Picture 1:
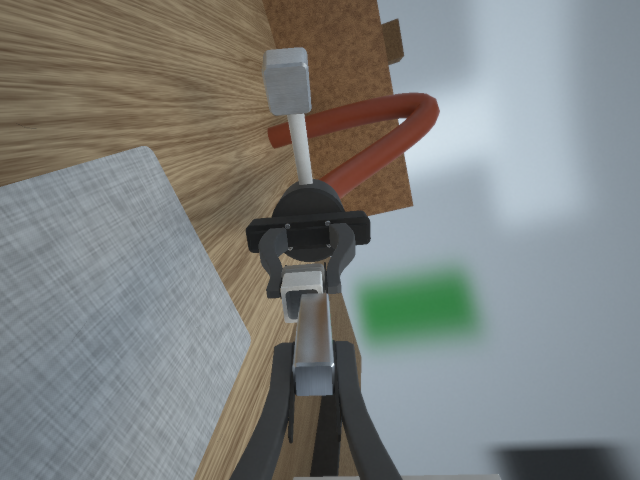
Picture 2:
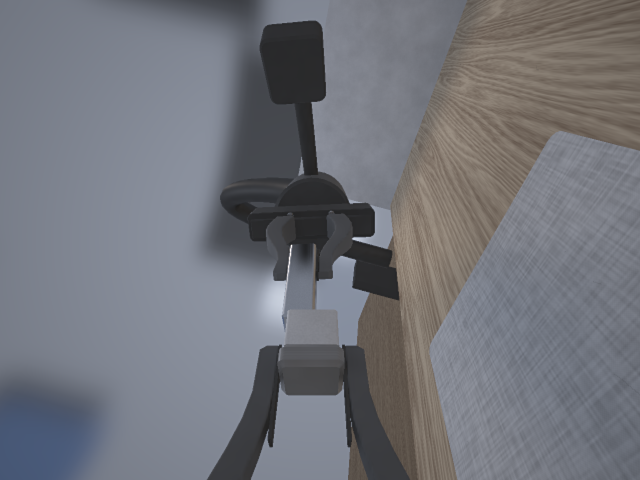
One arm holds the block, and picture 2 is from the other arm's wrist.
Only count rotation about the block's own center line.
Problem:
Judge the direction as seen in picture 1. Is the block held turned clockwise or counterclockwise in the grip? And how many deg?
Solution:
0 deg
